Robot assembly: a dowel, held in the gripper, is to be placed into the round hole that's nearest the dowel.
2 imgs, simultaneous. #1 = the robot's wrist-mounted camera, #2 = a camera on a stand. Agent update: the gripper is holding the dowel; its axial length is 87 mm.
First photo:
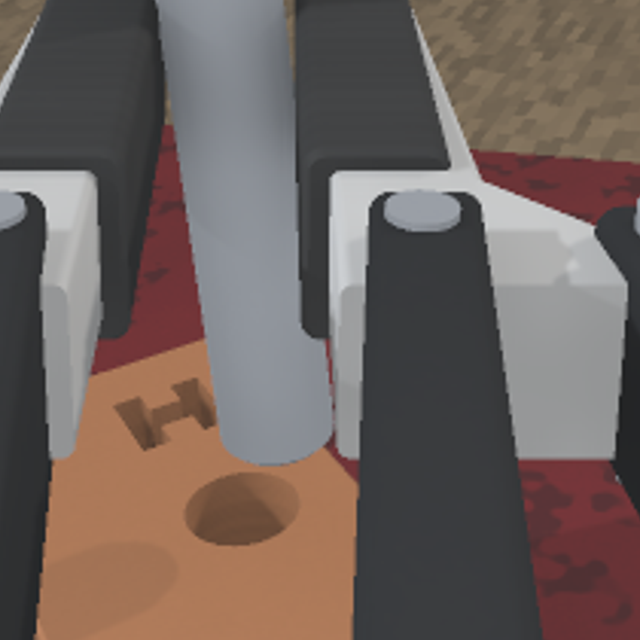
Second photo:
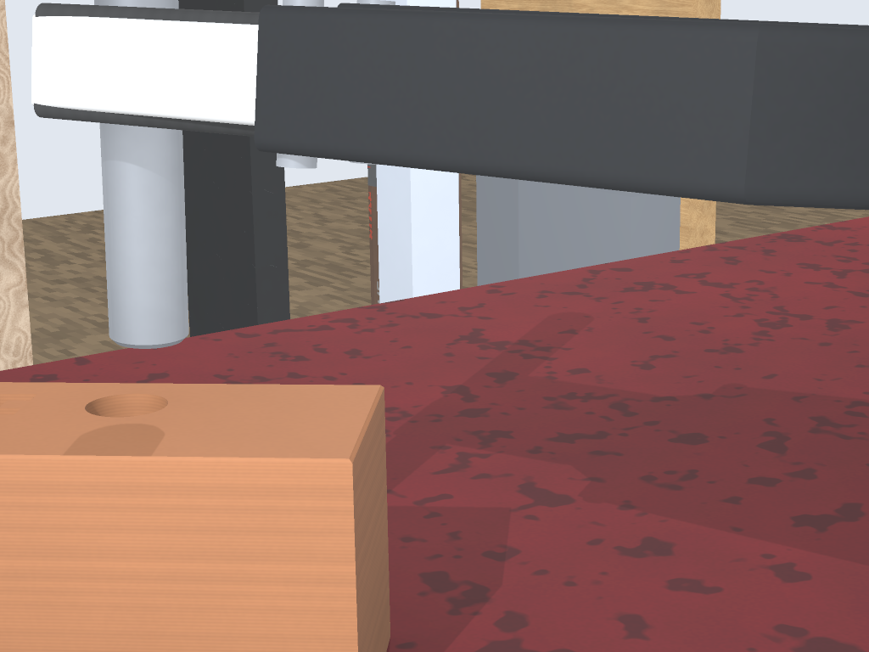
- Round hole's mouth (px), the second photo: (126, 405)
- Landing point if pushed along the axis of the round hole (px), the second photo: (152, 398)
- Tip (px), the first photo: (278, 434)
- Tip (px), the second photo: (149, 339)
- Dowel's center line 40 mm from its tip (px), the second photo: (138, 59)
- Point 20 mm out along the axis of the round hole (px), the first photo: (219, 332)

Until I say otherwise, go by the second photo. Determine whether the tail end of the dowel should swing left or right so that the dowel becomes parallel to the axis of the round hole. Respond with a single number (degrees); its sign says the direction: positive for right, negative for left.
-1

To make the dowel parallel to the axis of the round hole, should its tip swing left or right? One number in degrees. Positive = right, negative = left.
1

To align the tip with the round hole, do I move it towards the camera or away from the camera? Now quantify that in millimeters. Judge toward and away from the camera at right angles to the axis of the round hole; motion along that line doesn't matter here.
Towards, 3 mm
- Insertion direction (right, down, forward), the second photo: [0.02, 0.97, 0.24]
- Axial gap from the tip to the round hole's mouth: 9 mm
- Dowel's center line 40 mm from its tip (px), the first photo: (227, 59)
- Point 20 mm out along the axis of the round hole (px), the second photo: (118, 268)
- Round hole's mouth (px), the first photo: (242, 507)

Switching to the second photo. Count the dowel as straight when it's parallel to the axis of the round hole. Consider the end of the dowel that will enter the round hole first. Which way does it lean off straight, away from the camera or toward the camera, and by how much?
Away from the camera, 2°
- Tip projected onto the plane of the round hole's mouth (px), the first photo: (287, 510)

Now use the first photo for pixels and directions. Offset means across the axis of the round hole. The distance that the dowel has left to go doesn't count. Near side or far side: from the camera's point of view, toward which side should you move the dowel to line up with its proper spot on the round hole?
Far side

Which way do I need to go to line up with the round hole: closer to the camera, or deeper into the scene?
Deeper into the scene.
